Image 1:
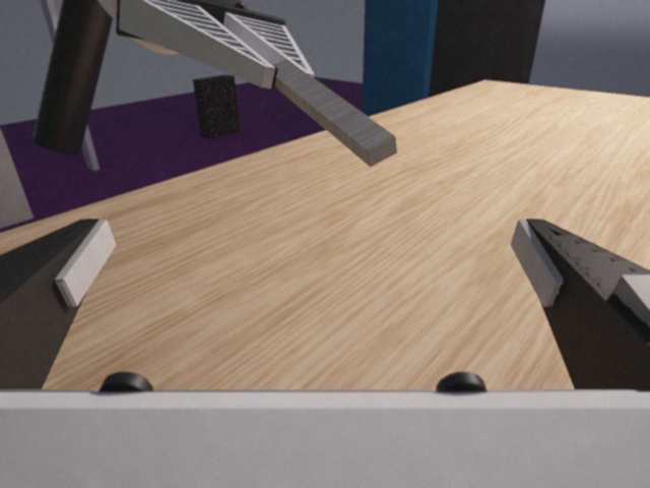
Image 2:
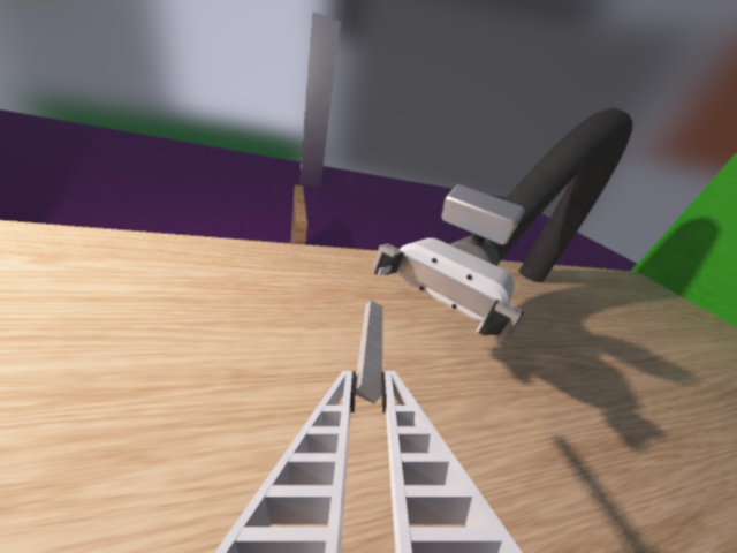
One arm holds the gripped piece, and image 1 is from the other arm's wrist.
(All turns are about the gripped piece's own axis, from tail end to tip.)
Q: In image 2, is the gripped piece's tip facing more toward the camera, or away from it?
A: away
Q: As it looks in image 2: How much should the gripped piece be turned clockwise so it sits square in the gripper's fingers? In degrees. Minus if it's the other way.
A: -31
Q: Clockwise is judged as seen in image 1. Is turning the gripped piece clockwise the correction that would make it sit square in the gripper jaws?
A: yes
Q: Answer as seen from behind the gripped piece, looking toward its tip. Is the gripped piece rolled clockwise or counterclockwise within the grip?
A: clockwise
